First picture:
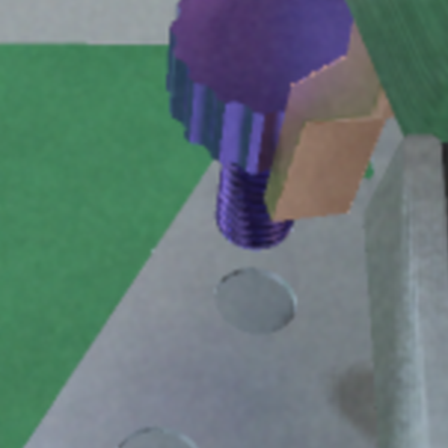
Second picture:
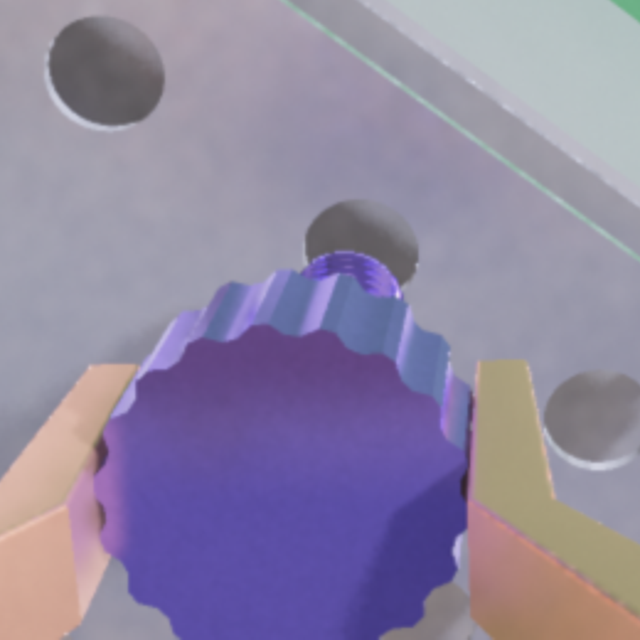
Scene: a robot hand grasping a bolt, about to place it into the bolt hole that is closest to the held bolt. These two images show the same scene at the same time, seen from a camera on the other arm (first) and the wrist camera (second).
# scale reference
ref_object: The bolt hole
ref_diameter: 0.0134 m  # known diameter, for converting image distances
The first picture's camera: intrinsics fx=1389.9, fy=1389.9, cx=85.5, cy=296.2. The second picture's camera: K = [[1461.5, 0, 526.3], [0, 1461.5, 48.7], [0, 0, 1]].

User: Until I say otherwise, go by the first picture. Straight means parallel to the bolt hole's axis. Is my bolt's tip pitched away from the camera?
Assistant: Yes.
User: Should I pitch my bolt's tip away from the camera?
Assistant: No.
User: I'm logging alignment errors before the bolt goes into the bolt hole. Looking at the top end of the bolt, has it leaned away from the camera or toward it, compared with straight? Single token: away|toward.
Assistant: toward
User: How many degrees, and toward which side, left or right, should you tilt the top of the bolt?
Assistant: 3 degrees, right
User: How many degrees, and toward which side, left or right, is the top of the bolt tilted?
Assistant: 3 degrees, left
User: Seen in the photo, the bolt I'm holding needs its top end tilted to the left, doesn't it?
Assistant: No
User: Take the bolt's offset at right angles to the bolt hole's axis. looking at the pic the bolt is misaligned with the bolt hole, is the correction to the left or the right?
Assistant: to the right
